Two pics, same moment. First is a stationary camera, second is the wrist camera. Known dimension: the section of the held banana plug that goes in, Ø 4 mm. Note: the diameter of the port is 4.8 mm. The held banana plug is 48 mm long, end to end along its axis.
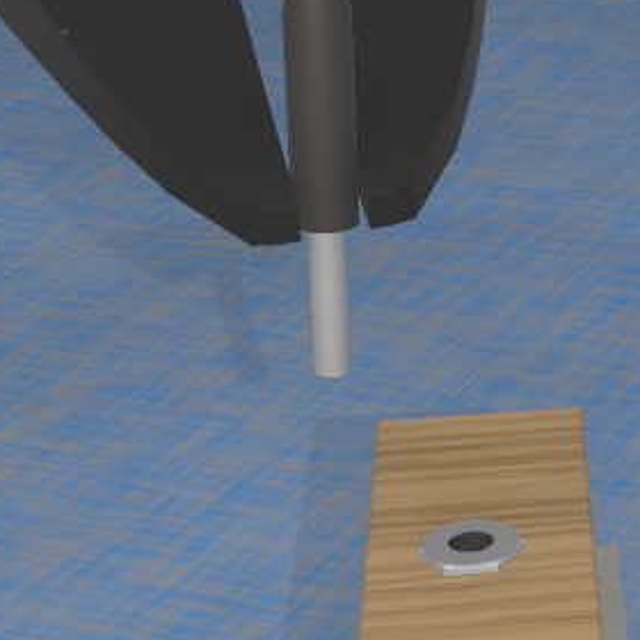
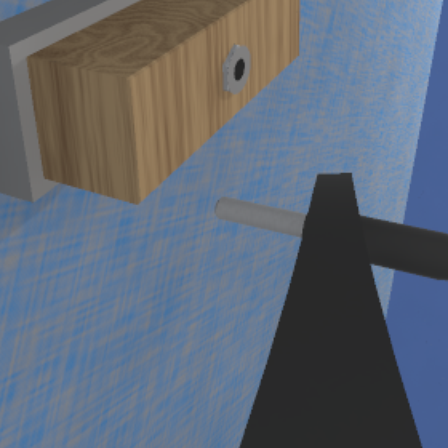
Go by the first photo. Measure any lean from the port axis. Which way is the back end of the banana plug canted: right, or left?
It's canted right.
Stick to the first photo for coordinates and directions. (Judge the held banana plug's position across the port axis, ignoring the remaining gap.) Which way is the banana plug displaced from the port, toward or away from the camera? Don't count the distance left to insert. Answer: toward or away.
away
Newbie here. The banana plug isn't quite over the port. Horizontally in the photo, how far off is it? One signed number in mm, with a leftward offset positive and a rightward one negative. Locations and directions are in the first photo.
+12.8 mm
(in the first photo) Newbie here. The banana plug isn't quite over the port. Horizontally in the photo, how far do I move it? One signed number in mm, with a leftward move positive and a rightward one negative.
-12.8 mm
